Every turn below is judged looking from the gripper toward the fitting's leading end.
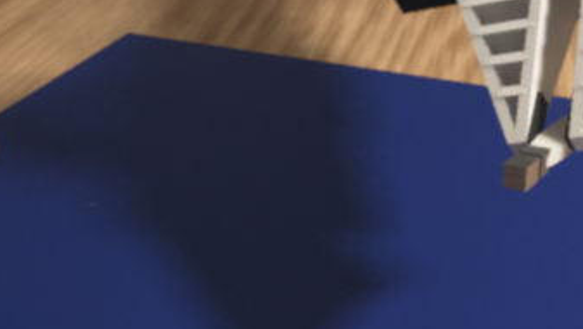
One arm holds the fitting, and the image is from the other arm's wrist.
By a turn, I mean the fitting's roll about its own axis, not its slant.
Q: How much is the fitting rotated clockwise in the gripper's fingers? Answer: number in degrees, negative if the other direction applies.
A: -14.9
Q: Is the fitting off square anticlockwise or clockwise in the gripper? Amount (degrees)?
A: anticlockwise, 14.9°
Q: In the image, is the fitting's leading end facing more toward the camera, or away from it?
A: toward
